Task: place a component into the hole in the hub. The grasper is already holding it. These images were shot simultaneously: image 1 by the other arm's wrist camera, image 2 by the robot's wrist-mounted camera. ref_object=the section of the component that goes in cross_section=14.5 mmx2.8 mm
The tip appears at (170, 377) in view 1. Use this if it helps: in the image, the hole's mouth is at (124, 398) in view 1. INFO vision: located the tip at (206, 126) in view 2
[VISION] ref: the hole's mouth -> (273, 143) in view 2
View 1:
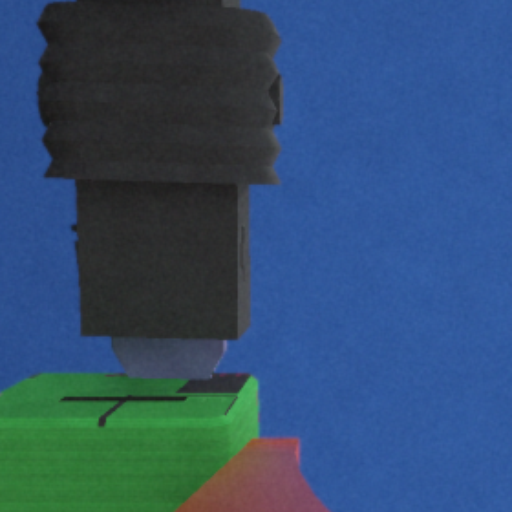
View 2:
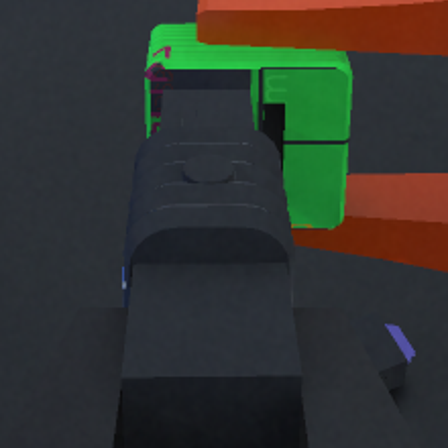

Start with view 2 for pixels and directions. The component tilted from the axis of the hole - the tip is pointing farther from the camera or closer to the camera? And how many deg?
1° farther
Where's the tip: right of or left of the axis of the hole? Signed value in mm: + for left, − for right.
+10.6
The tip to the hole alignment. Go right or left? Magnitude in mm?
10.6 mm right
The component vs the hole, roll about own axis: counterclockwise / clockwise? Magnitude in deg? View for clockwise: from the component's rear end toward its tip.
0°
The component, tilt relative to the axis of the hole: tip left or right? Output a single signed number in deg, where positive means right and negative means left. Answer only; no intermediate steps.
-1
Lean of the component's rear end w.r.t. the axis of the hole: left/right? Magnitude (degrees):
1° right
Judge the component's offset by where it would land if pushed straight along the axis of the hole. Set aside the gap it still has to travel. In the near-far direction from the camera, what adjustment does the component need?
Move it farther from the camera.
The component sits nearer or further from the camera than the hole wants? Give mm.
Nearer, 4.3 mm.
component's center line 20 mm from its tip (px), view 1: (167, 224)
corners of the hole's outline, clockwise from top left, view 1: (57, 401), (65, 396), (188, 396), (183, 401)
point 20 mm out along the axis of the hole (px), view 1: (115, 233)
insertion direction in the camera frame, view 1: [-0.01, 0.98, 0.20]
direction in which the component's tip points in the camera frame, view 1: [-0.03, 0.98, 0.22]
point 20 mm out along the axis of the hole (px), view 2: (282, 218)
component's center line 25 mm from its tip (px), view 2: (207, 218)
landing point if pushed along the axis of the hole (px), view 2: (206, 124)
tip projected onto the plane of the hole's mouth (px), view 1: (170, 383)
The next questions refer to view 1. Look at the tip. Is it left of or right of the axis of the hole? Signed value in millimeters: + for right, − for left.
+5.8
